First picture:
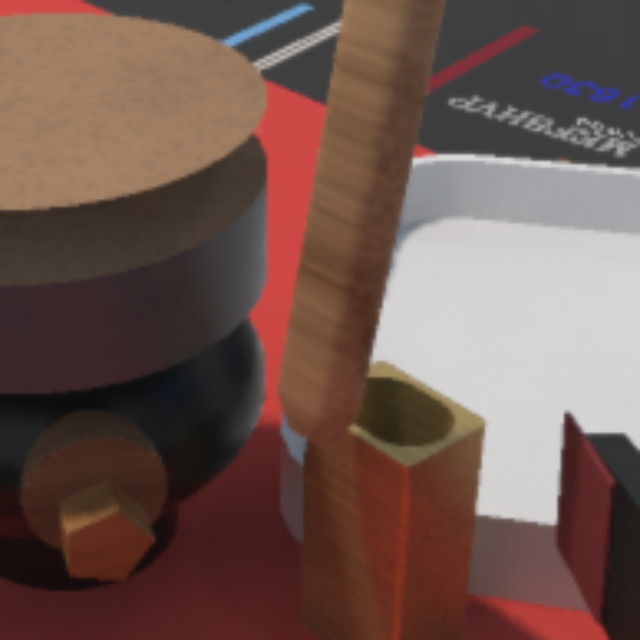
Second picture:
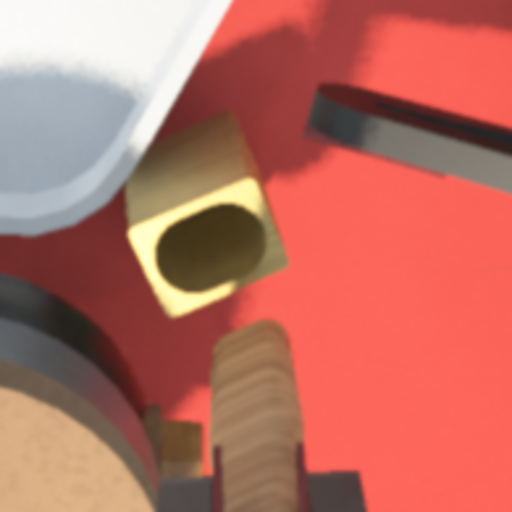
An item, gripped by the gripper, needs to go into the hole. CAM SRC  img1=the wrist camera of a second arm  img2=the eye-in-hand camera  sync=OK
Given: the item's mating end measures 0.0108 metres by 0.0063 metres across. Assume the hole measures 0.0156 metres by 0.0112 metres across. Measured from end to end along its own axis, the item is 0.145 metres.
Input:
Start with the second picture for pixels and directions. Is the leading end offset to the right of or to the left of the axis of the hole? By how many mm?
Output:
Right, 2.5 mm
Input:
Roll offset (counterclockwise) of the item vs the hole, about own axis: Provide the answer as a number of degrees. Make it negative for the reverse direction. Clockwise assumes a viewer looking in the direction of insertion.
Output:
+3
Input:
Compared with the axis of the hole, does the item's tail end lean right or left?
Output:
Left
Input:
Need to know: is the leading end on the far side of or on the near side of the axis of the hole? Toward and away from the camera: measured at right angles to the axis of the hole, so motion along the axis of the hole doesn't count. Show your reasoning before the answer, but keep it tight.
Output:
The second picture: leading end at (250, 343), hole at (210, 248)
The first picture: leading end at (312, 431), hole at (394, 410)
Let g be the gap along the axis, d the offset away from the second picture's camera, and s the offset to the right in the second picture
s ≈ 2.5 mm
In the second picture it looks 13.7 mm out along the axis: 0.31 g + 0.95 d - 0.01 s = 13.7
In the first picture it looks -3.0 mm out along the axis: 0.81 g - 0.34 d - 0.47 s = -3.0
Solving: g = 3.4 mm, d = 13.4 mm
Final answer: Far side
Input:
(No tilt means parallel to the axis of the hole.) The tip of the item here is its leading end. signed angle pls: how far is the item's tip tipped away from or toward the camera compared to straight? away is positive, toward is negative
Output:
+11°
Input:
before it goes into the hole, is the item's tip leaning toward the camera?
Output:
no
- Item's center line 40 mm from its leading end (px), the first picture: (376, 95)
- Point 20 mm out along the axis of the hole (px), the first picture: (403, 267)
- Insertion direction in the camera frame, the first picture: [0.02, 0.80, 0.59]
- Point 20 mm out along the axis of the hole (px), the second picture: (220, 297)
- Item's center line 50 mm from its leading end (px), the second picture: (255, 421)
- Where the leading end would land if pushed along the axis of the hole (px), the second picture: (248, 335)
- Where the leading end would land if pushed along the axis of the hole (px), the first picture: (311, 454)
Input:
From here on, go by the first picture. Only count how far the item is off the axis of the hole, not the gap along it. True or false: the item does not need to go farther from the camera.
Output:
False
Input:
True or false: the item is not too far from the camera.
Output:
True
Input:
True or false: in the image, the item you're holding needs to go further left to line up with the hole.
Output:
False
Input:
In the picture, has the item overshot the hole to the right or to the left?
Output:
It has overshot to the left.
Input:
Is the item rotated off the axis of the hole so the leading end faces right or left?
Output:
Left
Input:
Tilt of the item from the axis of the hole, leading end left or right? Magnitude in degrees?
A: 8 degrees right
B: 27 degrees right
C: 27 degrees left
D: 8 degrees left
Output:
D
